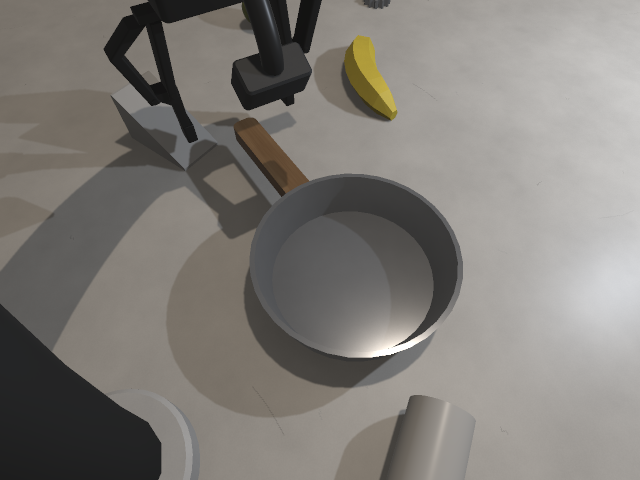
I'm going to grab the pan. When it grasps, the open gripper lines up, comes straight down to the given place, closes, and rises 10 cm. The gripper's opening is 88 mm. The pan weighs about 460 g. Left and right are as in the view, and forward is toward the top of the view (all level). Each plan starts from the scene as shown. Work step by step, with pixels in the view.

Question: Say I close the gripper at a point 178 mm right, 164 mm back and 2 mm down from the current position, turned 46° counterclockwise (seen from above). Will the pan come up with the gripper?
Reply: Open fingertips: (464, 332) and (469, 224)
Their height above the table: 24 mm
Way in: clear.
The fingers overlap it by 14 mm from their tips.
They only catch its edge, so the first finger pushes it aside.
Answer: No

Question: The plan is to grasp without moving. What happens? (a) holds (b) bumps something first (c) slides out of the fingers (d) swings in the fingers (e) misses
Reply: Open fingertips: (195, 134) and (282, 101)
Their height above the table: 26 mm
Way in: clear.
Between the pads: nothing. They close 5 mm to the side of it.
Answer: e

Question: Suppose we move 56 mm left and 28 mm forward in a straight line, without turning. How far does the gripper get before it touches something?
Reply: Path of the gripper's tip: (240, 117) to (184, 97)
Height above the table: 26 mm to 26 mm
After 22 mm, a finger hits the wedge at (163, 124).
Answer: About 22 mm
